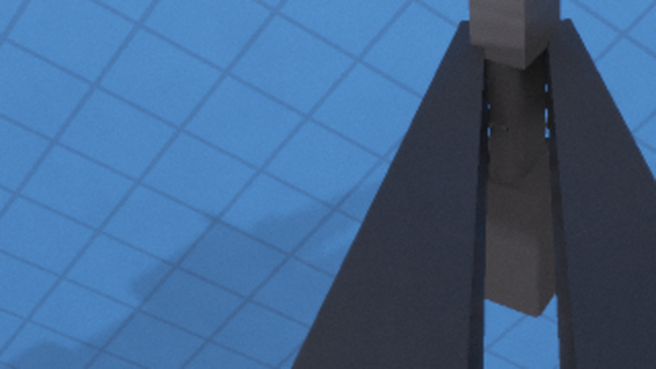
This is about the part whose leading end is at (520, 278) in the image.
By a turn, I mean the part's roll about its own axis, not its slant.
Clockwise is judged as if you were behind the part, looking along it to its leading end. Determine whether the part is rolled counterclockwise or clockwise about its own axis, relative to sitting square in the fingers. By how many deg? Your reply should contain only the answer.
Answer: clockwise, 29°
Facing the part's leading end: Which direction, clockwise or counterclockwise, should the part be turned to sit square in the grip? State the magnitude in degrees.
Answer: clockwise, 29°
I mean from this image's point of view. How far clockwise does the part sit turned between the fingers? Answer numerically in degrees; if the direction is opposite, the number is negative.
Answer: 29
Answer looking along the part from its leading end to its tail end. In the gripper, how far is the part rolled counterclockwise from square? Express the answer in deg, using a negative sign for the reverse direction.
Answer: 29
